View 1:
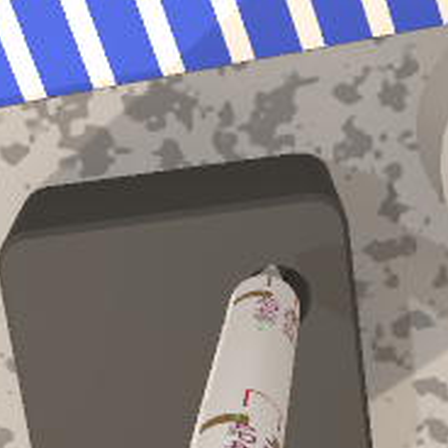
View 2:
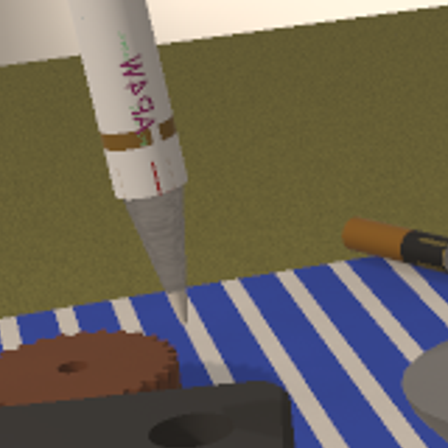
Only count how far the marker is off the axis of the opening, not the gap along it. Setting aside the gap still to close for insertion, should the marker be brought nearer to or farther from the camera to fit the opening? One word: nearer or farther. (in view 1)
farther
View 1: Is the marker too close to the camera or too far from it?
Too close
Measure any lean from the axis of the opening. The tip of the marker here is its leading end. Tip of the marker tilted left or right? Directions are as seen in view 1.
Right
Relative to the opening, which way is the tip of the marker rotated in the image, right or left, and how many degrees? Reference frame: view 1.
Right, 6 degrees
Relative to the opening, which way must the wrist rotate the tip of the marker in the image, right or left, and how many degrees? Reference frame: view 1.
Left, 6 degrees
